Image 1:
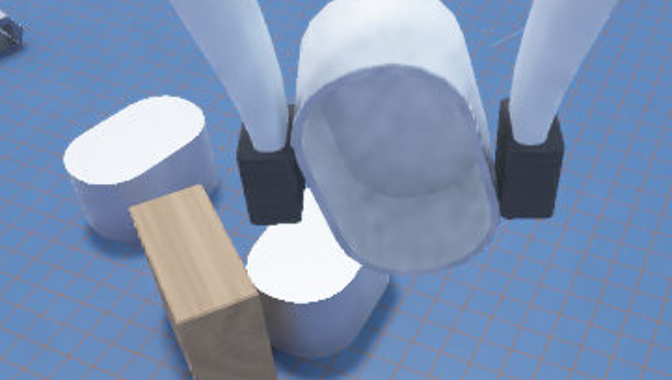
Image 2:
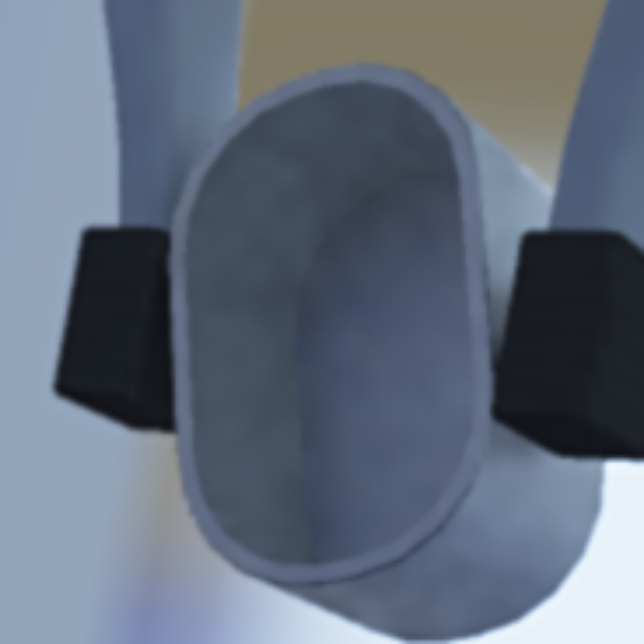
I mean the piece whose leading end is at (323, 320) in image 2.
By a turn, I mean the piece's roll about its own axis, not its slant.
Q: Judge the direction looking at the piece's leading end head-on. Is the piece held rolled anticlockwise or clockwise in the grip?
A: Anticlockwise
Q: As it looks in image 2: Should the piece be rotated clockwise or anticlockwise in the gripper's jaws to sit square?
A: Clockwise
